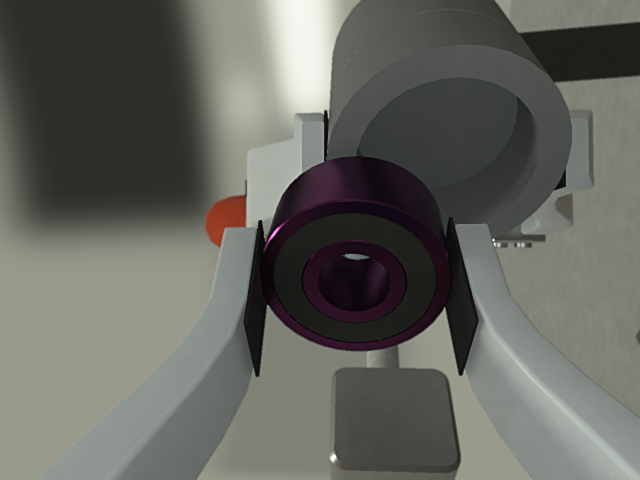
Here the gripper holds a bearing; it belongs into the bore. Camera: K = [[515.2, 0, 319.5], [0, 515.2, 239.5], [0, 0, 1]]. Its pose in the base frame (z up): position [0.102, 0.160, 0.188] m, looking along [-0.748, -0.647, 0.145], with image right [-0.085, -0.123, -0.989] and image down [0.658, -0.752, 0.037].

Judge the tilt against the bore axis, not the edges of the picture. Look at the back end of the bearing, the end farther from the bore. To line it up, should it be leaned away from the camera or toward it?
Away
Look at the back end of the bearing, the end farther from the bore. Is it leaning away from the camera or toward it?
Toward it
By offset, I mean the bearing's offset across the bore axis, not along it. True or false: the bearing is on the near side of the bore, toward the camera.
False
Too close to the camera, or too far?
Too far.
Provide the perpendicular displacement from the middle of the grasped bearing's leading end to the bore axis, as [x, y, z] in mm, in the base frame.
[-0.8, 11.8, -17.6]
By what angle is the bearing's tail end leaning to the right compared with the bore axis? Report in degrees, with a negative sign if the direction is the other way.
-2
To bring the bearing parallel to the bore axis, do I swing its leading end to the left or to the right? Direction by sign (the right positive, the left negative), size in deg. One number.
-2
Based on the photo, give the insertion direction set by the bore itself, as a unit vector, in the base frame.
[-1.00, 0.00, 0.05]
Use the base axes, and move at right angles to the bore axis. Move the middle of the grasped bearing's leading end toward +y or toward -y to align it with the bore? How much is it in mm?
11.8 mm +y
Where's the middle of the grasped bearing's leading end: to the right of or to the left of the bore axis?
left
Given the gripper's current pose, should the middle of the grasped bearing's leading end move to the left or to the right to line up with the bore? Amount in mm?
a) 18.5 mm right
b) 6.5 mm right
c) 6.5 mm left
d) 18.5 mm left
a
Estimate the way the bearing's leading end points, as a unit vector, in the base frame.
[-0.99, -0.13, 0.01]
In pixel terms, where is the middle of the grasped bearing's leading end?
[356, 233]
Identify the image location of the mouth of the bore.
[445, 164]
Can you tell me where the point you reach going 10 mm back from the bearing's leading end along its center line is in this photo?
[355, 263]
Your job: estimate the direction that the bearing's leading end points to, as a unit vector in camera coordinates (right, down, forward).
[0.09, -0.55, 0.83]
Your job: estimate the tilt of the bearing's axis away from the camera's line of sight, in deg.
33
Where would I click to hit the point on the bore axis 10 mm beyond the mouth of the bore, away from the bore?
[454, 195]
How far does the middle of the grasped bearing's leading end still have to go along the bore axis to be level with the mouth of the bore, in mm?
4.4 mm
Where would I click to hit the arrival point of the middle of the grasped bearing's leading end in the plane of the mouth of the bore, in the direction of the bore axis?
[356, 219]
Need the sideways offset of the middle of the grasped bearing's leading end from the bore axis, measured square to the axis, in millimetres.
21.2
